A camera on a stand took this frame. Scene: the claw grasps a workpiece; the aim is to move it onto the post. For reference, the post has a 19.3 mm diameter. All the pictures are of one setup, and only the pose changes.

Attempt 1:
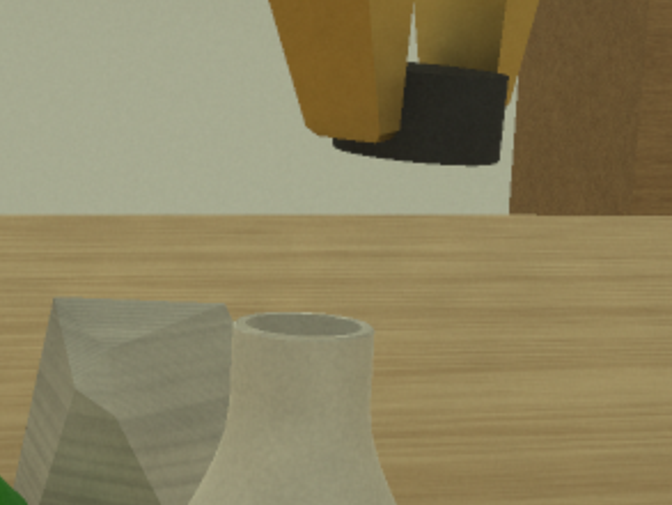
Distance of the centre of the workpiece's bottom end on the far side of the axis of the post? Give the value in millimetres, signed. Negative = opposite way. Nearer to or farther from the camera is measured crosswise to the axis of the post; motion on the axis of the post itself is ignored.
3.3
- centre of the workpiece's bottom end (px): (415, 154)
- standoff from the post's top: 23.4 mm

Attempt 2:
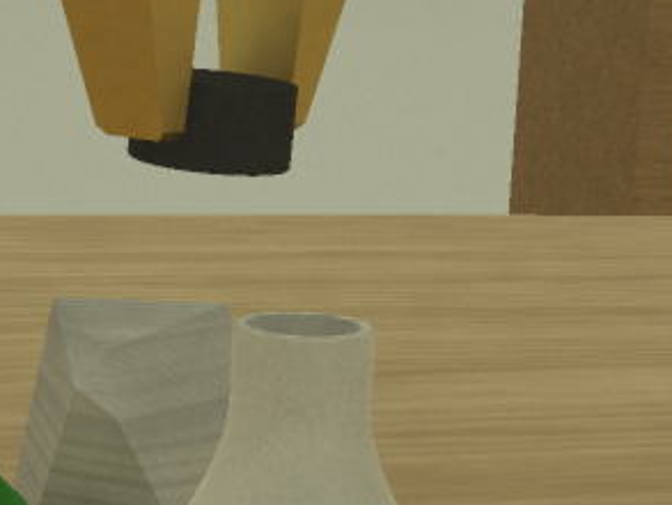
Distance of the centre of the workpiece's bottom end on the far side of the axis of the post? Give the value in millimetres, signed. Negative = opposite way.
10.6
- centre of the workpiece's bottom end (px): (208, 161)
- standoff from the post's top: 20.3 mm

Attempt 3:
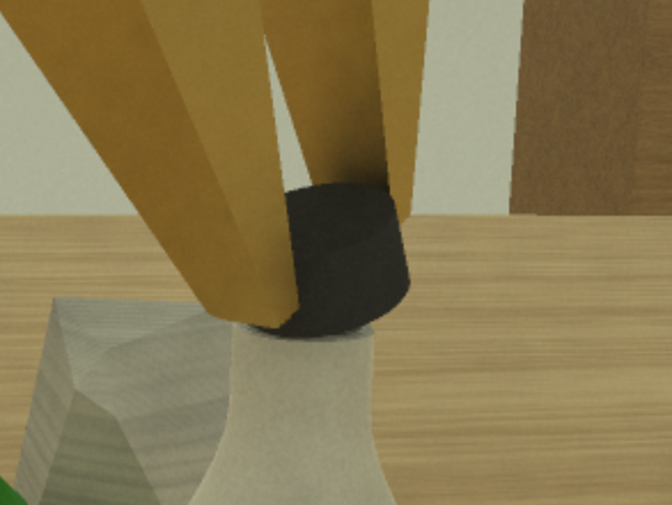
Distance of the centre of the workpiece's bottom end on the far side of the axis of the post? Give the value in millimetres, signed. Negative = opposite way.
-1.9
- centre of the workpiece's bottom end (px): (327, 297)
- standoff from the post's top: 4.3 mm

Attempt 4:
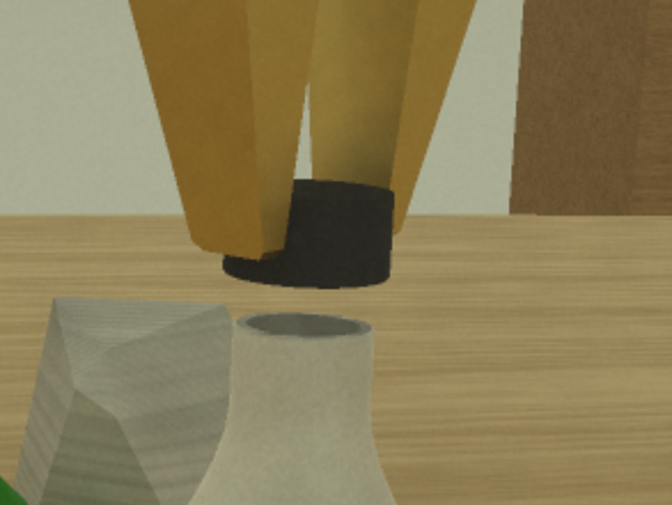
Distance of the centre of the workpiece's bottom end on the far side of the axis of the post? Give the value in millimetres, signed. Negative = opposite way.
0.0
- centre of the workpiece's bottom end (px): (306, 274)
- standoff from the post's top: 6.9 mm
